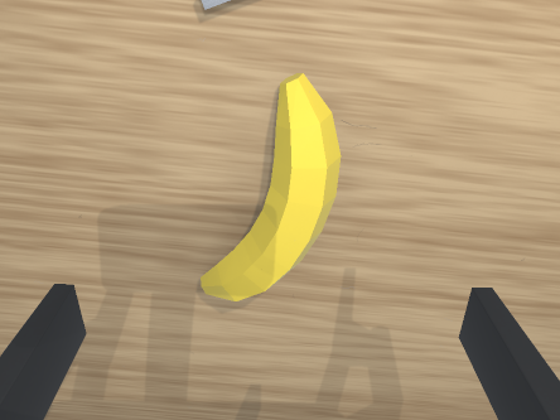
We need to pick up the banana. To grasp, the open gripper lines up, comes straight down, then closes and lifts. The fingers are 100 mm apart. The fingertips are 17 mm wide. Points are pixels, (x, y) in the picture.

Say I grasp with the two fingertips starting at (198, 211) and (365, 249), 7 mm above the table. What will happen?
It's held firmly, and lifts cleanly.
